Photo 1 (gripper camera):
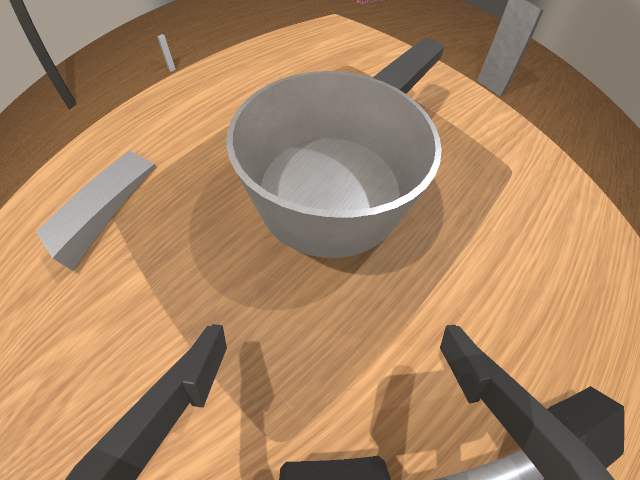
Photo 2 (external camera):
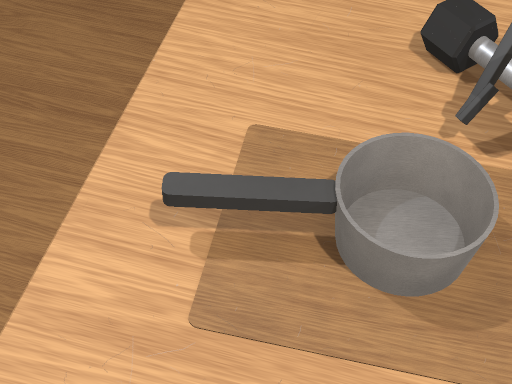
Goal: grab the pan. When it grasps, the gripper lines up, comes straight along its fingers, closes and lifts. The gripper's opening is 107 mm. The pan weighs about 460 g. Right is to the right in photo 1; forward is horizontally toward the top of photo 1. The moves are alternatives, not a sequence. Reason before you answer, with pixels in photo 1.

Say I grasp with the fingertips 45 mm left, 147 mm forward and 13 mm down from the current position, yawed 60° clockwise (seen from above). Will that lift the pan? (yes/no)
Open fingertips: [246, 102] and [304, 183]
Their height above the table: 15 mm
Way in: a finger hits the pan at [236, 172].
Answer: no

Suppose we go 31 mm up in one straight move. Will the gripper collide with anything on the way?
Path of the gripper's tip: [336, 341] to [342, 332]
Height above the table: 29 mm to 60 mm
Nothing is in the way.
Answer: No

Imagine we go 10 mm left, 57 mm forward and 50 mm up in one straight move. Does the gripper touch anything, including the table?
Path of the gripper's tip: [336, 341] to [317, 173]
Height above the table: 29 mm to 79 mm
Nothing is in the way.
Answer: No.
